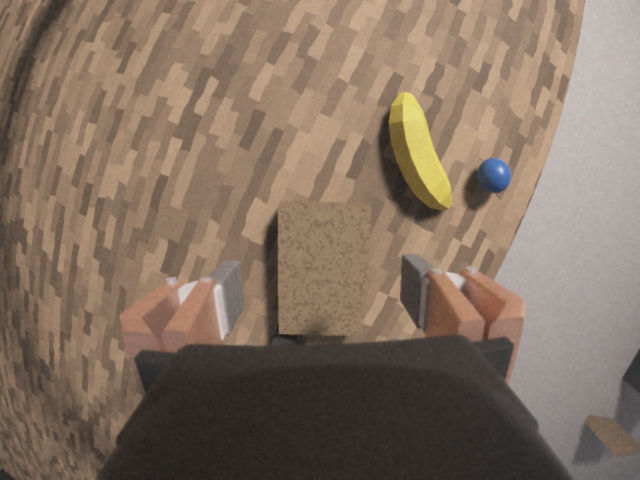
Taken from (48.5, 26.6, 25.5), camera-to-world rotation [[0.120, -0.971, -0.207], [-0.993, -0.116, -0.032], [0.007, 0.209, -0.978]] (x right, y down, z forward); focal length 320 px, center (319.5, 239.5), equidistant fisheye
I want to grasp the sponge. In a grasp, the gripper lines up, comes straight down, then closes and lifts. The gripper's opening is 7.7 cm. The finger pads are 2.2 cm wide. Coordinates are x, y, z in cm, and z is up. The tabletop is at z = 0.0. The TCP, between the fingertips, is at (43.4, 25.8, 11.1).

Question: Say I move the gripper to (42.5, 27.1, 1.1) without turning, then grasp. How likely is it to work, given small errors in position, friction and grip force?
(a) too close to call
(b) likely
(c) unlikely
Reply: c
